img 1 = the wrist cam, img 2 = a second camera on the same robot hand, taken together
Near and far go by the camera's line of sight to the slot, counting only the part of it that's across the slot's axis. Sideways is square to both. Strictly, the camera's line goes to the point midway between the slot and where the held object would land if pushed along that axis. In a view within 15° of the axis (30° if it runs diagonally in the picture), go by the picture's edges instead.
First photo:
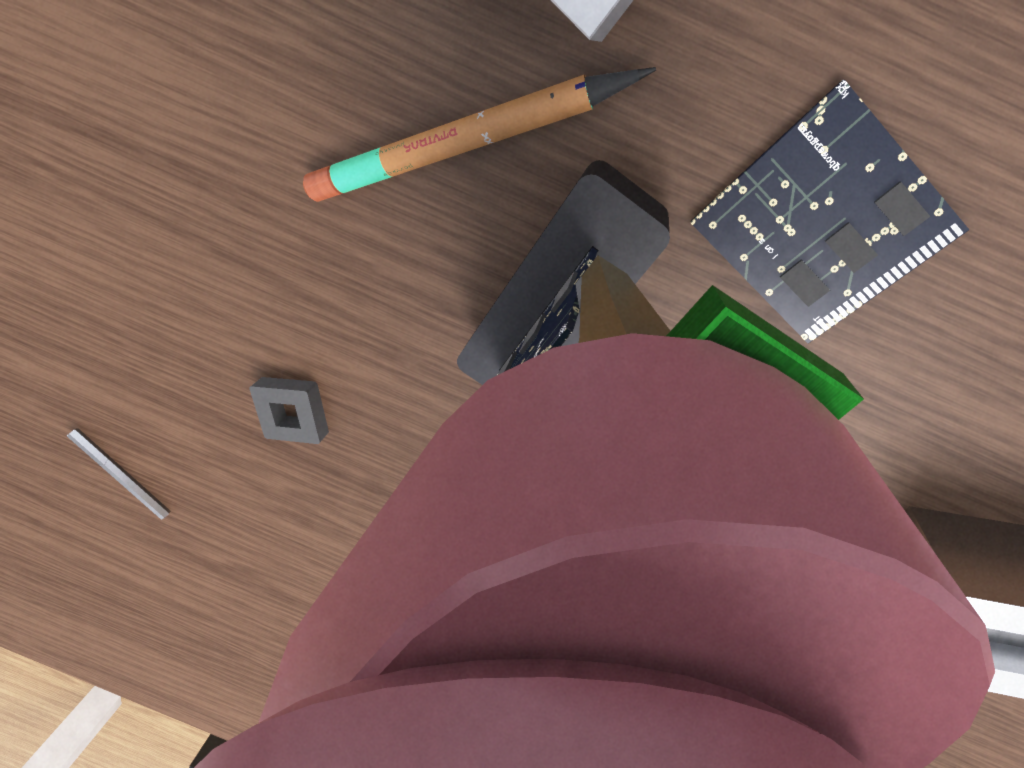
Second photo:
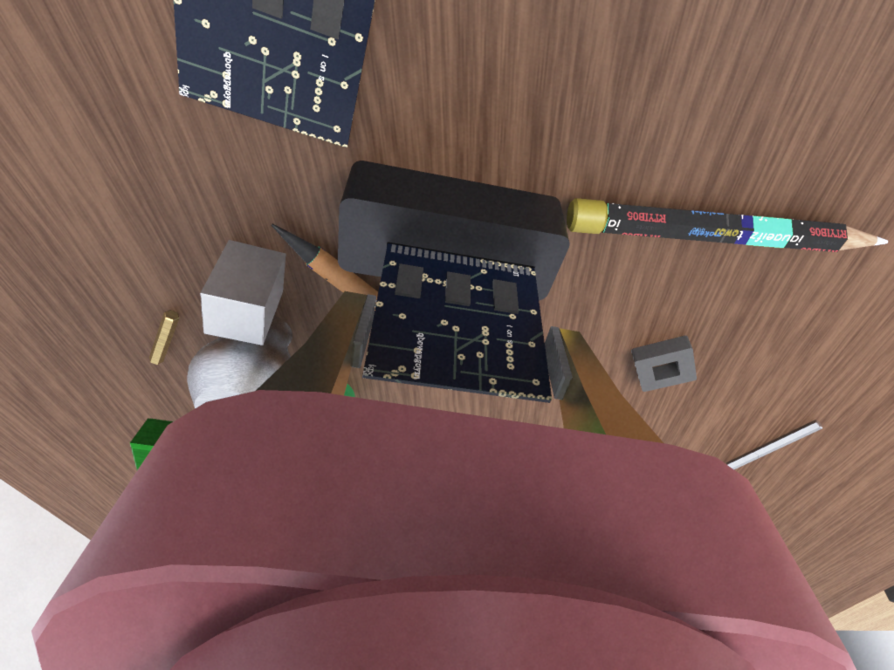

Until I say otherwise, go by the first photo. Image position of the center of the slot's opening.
(545, 314)
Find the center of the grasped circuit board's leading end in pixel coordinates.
(544, 315)
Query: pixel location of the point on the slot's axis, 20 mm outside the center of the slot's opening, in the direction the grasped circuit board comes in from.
(531, 346)
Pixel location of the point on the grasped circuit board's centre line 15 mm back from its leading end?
(535, 337)
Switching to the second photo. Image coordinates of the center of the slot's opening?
(462, 257)
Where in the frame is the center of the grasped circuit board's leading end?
(462, 257)
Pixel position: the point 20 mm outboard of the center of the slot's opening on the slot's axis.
(461, 301)
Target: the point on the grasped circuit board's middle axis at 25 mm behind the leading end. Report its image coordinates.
(460, 314)
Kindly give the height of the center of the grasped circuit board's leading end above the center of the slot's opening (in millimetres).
0
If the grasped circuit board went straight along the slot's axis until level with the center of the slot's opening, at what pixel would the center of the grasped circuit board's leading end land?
(462, 257)
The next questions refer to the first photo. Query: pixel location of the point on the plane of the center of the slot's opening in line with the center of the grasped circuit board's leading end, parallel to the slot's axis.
(545, 314)
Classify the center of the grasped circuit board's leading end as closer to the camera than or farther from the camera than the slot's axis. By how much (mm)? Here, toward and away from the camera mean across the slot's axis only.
0 mm
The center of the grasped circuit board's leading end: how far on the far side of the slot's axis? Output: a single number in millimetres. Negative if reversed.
0
